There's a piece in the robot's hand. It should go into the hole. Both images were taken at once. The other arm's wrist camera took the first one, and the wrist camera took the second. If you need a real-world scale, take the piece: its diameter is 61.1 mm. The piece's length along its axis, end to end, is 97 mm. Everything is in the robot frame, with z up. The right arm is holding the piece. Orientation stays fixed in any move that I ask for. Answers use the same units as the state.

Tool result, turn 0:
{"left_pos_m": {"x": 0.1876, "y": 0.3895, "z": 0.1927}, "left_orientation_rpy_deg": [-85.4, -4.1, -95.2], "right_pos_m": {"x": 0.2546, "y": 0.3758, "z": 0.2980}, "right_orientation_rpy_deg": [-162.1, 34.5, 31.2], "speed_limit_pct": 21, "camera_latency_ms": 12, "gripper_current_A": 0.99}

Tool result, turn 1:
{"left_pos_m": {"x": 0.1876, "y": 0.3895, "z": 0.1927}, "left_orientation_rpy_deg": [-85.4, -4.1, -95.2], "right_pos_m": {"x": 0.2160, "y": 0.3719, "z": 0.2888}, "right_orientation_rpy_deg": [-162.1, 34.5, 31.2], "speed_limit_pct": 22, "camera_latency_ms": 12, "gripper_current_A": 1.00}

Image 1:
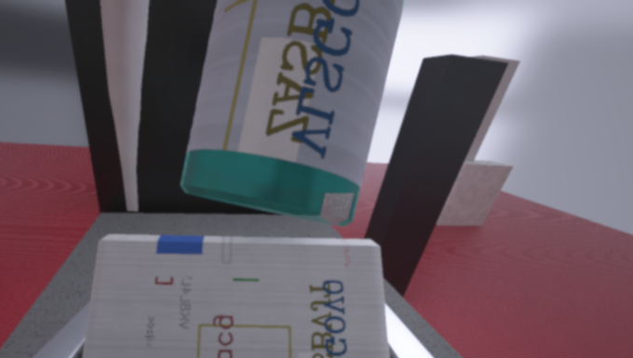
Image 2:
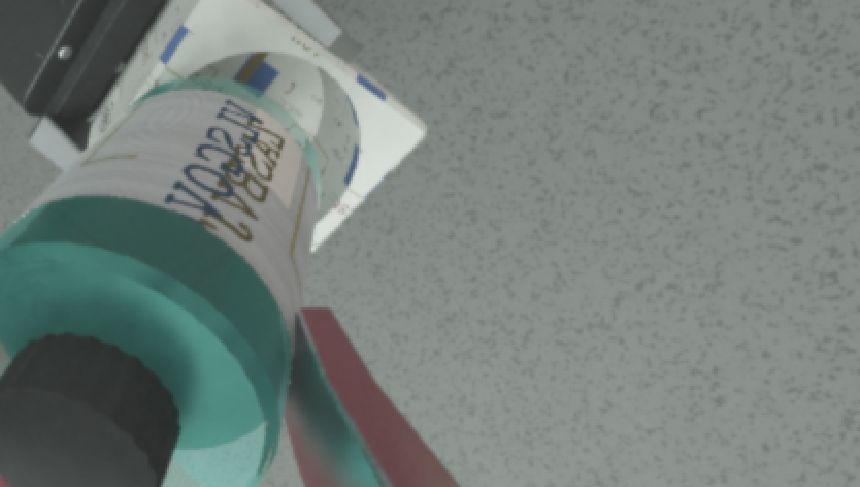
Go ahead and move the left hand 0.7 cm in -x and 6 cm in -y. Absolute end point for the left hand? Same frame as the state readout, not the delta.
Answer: {"x": 0.1806, "y": 0.3295, "z": 0.1927}
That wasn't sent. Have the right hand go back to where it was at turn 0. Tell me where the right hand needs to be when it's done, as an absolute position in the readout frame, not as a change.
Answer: {"x": 0.2546, "y": 0.3758, "z": 0.2980}
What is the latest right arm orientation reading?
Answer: [-162.1, 34.5, 31.2]
